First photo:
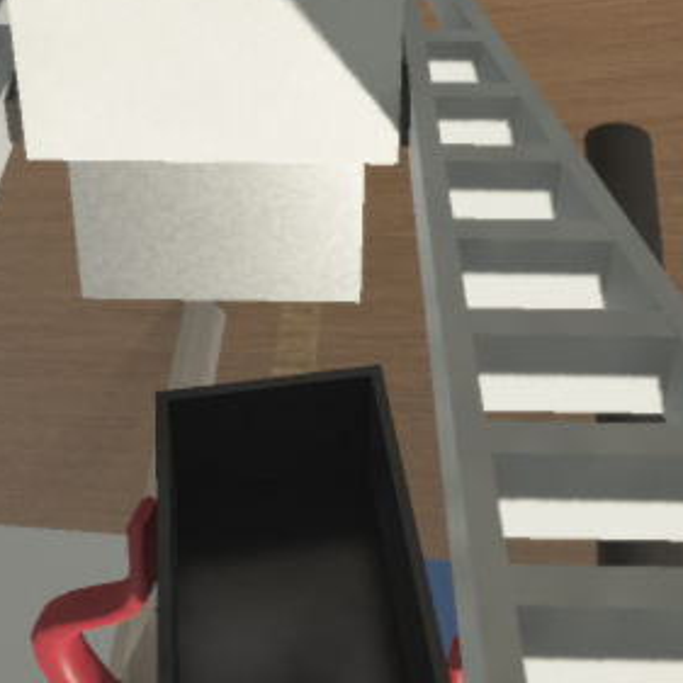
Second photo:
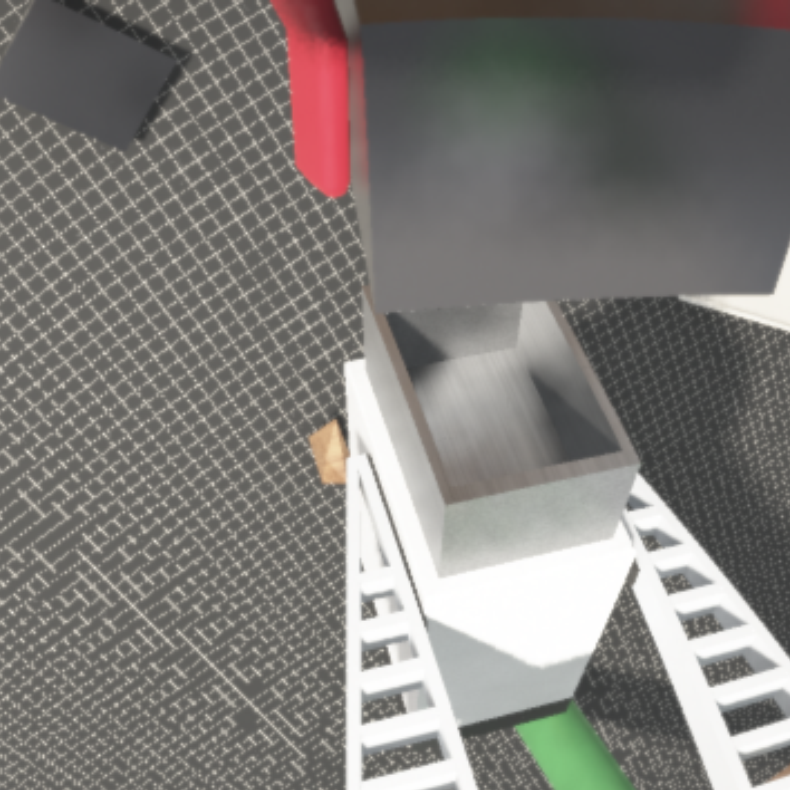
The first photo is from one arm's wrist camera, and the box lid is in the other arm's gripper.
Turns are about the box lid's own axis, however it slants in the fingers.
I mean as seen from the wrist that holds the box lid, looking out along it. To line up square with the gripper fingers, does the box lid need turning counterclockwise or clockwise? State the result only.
Counterclockwise
